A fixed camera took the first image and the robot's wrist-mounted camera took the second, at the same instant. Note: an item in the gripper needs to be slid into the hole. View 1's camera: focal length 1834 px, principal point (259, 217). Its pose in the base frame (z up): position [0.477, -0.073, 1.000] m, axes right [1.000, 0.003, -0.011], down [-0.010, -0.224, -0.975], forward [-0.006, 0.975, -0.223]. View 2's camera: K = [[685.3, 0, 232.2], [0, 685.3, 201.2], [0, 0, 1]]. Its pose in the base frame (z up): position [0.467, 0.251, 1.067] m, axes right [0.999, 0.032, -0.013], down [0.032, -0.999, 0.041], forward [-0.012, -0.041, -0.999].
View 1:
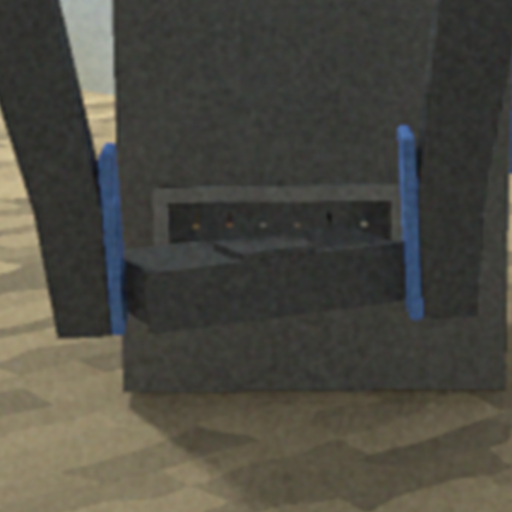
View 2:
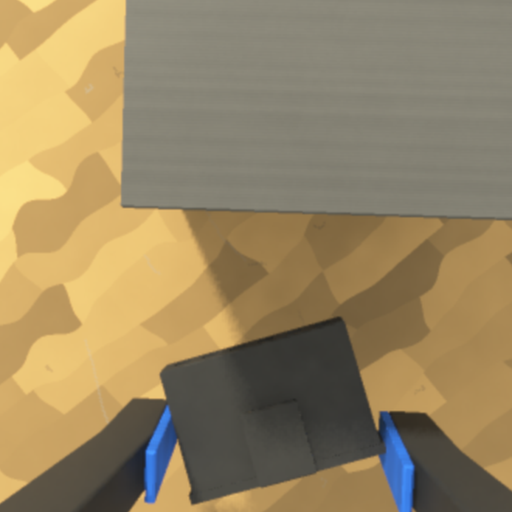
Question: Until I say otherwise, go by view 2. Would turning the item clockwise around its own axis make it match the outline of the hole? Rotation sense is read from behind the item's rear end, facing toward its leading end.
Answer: Yes
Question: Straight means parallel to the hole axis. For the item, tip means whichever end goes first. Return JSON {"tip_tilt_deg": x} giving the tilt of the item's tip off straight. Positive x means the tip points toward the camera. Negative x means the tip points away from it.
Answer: {"tip_tilt_deg": -5}
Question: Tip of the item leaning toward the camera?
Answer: No
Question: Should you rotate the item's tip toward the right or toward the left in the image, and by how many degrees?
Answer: Toward the right, 18°
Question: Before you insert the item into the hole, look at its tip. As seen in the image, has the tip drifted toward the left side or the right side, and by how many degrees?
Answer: The left side, 18 degrees
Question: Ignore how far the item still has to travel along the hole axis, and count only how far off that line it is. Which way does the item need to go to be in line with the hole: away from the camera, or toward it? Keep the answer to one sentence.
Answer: It needs to go away from the camera.
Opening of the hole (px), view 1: (280, 227)
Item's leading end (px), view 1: (229, 263)
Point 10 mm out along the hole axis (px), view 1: (280, 240)
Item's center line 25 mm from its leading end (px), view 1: (277, 285)
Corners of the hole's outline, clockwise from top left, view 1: (167, 202), (392, 200), (391, 251), (168, 253)
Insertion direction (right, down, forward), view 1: [0.00, -0.22, 0.97]
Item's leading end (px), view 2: (251, 343)
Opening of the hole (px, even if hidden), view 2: (297, 208)
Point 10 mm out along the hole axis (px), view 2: (295, 256)
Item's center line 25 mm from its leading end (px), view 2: (285, 461)
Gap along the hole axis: 28.3 mm
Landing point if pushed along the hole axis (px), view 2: (256, 207)
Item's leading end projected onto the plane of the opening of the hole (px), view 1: (232, 223)
